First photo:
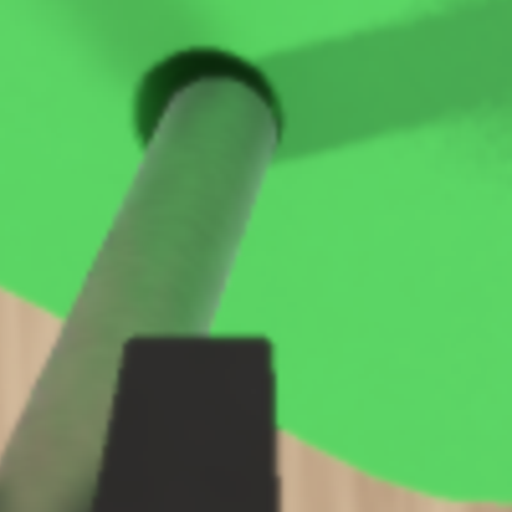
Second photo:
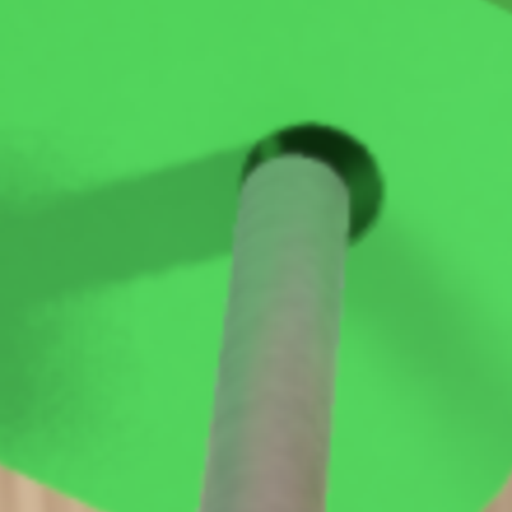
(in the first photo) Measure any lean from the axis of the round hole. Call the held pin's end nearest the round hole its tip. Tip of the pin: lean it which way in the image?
Left
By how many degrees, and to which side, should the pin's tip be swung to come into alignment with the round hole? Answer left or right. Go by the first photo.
3 degrees, left
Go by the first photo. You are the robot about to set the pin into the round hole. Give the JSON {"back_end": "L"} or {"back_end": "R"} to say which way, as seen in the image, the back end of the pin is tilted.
{"back_end": "L"}
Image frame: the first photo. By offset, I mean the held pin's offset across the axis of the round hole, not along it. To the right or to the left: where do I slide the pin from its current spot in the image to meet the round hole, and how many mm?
To the left, 1 mm
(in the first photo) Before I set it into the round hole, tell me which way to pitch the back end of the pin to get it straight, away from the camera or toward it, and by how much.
Away from the camera by 6°
